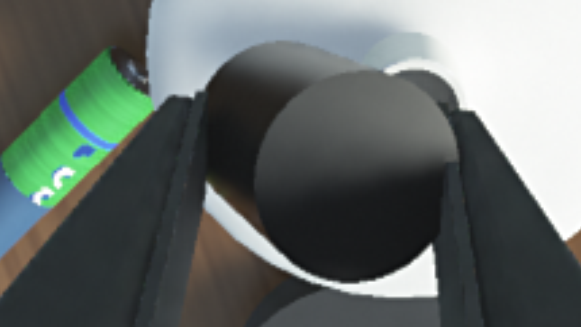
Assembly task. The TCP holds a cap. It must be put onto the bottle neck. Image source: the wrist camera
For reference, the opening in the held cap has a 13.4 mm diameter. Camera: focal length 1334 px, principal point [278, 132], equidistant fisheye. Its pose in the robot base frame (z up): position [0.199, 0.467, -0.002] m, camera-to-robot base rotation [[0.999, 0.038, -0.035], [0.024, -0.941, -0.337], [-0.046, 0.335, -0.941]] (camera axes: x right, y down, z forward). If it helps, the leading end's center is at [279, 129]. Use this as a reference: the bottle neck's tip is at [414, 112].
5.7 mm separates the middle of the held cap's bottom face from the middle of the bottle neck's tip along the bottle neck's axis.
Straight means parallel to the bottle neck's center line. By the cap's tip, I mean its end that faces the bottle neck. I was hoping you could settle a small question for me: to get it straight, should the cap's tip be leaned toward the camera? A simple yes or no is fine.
Yes
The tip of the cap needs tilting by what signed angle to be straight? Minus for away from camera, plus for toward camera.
+9°
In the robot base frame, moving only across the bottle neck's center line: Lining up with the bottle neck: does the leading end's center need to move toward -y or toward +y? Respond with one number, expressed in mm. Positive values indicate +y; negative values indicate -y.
0
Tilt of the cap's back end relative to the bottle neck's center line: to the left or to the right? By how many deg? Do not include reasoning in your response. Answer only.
18° right
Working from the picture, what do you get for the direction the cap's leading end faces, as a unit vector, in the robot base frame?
[-0.31, -0.17, -0.94]
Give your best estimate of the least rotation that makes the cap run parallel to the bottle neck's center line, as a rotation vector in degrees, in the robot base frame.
[10, -18, 0]
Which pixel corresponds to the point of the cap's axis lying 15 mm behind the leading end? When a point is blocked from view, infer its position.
[324, 157]
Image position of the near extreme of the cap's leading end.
[273, 40]
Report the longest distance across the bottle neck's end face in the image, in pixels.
111
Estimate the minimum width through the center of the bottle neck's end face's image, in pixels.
105
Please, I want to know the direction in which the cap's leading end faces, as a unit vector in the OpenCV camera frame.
[-0.27, -0.17, 0.95]
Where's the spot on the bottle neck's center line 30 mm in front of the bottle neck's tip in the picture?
[432, 228]
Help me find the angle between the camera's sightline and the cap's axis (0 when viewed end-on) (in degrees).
18
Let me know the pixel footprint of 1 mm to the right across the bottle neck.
9.6
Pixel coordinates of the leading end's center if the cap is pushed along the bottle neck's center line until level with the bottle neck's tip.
[282, 111]
